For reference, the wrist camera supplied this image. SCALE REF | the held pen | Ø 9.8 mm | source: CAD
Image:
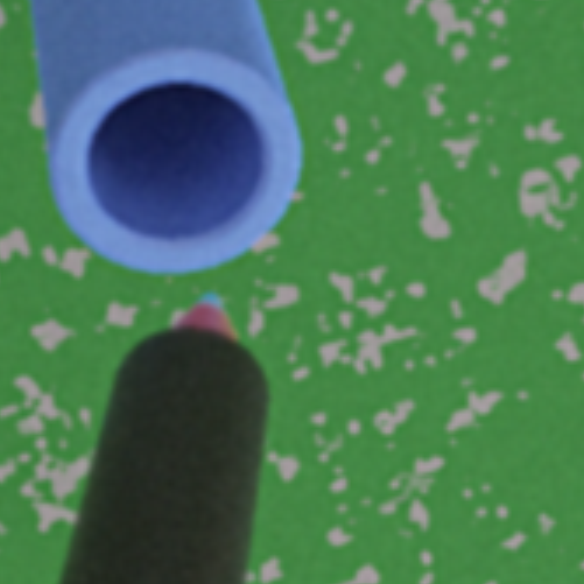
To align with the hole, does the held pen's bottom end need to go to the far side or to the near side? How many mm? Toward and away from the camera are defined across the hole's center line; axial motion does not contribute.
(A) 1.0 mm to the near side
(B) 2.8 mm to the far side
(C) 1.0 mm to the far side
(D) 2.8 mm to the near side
D
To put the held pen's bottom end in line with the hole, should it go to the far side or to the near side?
Near side
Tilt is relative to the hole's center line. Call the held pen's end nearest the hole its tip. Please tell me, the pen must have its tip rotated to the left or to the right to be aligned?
To the left.
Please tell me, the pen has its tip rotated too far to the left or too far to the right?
Too far to the right.
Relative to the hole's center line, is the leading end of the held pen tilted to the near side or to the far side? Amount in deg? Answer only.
8° to the far side
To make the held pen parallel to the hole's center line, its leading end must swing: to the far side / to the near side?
Near side
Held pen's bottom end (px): (210, 300)
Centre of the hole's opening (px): (176, 165)
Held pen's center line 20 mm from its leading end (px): (182, 439)
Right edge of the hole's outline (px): (264, 146)
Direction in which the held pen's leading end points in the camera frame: [0.00, -0.37, 0.93]
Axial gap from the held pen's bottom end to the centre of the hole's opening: 14.8 mm
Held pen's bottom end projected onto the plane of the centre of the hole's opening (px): (188, 198)
